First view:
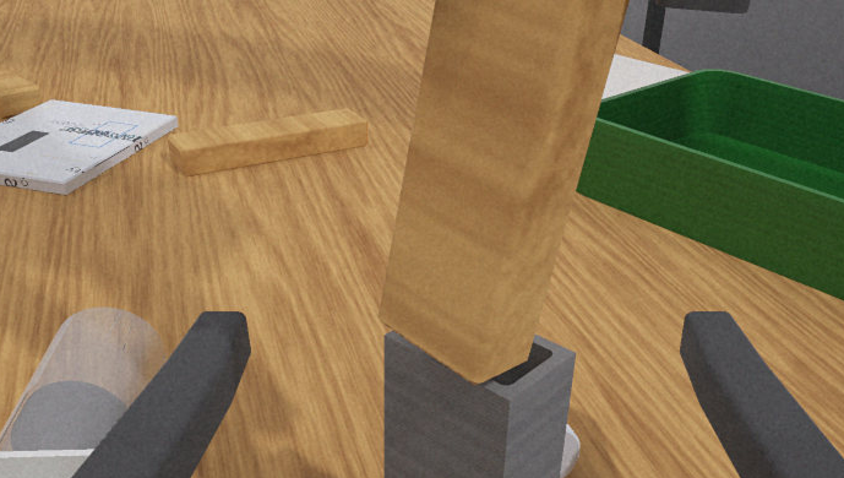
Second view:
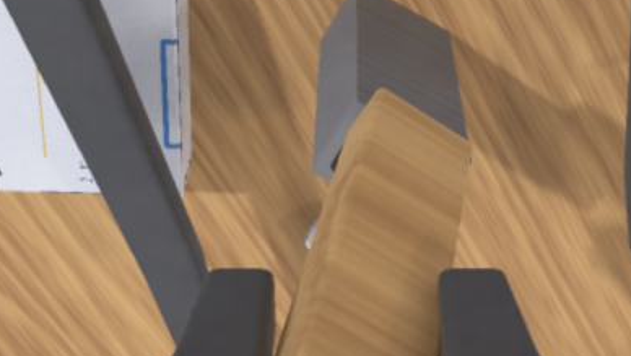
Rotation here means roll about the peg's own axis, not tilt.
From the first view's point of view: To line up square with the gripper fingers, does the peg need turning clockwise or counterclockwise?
counterclockwise
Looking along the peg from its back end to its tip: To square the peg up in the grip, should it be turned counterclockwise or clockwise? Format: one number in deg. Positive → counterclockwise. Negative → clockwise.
31
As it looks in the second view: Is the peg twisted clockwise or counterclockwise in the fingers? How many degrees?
31° clockwise
